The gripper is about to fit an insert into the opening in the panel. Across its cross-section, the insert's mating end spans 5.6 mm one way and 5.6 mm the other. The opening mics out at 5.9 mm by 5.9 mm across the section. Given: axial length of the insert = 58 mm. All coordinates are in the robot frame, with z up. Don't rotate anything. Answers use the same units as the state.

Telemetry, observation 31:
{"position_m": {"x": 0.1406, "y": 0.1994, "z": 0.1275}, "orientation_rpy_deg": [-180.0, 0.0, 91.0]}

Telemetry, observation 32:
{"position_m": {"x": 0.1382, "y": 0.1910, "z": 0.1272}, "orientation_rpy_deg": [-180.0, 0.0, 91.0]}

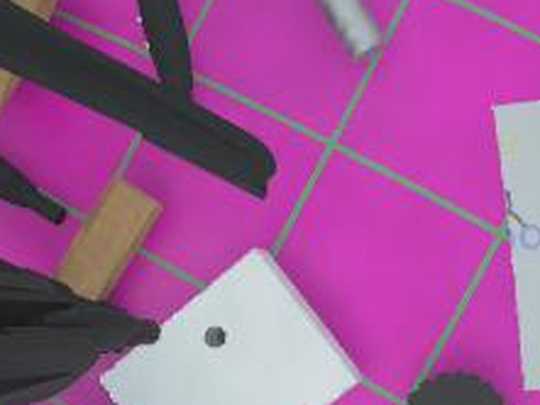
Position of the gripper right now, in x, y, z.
{"x": 0.1382, "y": 0.1910, "z": 0.1272}

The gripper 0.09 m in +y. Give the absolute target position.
{"x": 0.1382, "y": 0.2810, "z": 0.1272}

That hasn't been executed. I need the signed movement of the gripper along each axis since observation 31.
{"x": -0.0024, "y": -0.0084, "z": -0.0003}
